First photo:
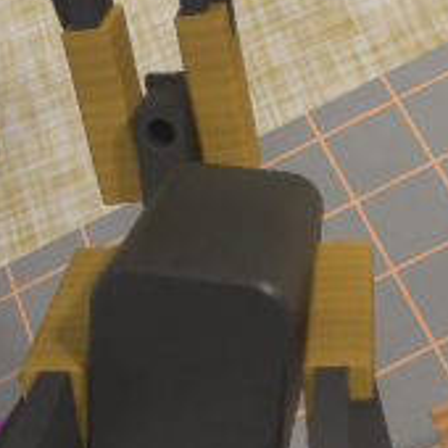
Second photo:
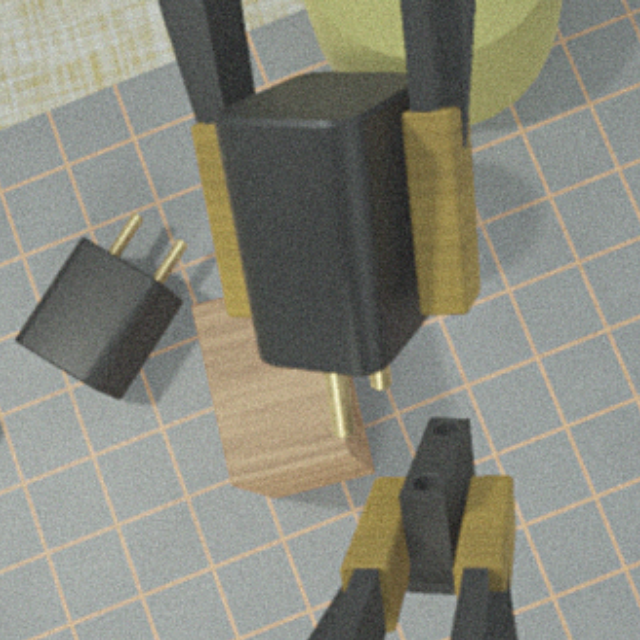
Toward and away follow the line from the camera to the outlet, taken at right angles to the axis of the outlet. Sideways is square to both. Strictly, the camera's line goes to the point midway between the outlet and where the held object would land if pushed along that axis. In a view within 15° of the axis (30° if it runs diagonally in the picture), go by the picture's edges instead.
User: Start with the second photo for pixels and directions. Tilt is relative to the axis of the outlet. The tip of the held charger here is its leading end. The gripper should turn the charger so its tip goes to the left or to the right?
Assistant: So the tip goes to the right.
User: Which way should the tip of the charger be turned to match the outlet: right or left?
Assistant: Right
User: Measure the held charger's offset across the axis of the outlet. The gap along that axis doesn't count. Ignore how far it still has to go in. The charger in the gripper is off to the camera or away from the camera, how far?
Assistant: Away from the camera, 11.5 mm.
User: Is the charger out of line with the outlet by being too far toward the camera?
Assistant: No
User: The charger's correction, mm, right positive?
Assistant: 12.7 mm
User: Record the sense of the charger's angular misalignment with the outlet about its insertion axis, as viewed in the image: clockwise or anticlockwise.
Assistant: clockwise
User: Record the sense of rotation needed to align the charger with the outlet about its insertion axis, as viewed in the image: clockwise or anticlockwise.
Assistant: anticlockwise
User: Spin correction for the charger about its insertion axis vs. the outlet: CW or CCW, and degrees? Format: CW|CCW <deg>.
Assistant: CCW 8
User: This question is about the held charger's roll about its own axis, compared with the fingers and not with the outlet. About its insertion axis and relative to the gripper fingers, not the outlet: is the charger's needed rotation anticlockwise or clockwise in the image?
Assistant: anticlockwise
